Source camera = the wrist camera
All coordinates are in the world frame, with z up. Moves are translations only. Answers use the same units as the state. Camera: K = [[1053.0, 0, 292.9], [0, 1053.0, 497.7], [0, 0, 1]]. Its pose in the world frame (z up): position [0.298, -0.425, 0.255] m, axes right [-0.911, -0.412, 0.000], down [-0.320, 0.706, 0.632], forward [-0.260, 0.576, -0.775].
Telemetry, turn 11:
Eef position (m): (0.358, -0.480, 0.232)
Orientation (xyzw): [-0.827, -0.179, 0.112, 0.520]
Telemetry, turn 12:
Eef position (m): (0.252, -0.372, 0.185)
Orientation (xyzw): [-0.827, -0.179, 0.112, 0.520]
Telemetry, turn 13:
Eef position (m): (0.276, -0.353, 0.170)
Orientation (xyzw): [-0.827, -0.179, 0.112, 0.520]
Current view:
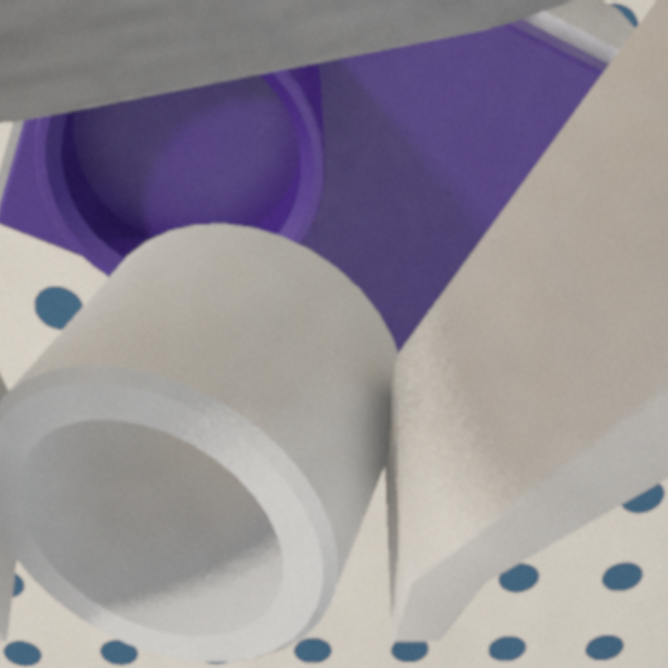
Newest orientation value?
[-0.827, -0.179, 0.112, 0.520]
